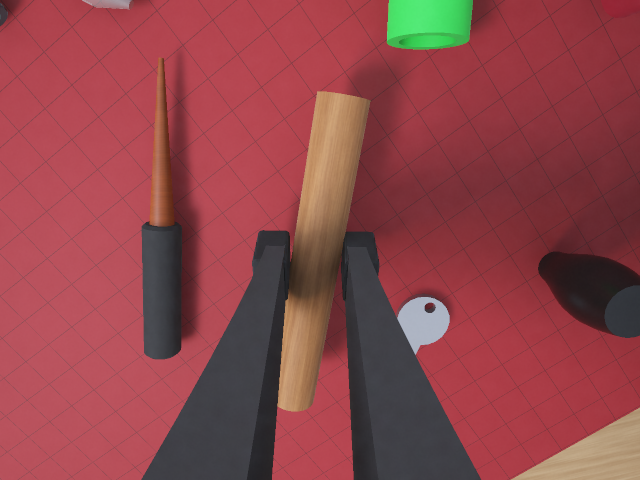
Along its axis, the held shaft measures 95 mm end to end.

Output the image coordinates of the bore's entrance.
(427, 41)
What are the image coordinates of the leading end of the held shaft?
(343, 96)
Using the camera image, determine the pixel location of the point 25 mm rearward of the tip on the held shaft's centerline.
(328, 187)
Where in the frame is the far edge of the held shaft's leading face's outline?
(346, 98)
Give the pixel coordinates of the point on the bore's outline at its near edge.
(430, 35)
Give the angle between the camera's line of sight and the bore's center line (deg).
79.2
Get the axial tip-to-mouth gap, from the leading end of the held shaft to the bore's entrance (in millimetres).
14
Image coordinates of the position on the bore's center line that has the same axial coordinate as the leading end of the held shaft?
(422, 98)
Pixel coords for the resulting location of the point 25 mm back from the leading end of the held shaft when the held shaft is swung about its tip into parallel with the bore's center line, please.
(341, 188)
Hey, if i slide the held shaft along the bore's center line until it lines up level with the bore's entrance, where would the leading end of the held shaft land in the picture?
(345, 39)
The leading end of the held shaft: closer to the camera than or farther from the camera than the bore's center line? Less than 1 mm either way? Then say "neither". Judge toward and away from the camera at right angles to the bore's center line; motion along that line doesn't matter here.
Closer
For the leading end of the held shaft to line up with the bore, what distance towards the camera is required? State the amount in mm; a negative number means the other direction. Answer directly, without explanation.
-4
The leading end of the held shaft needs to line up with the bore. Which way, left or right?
Right
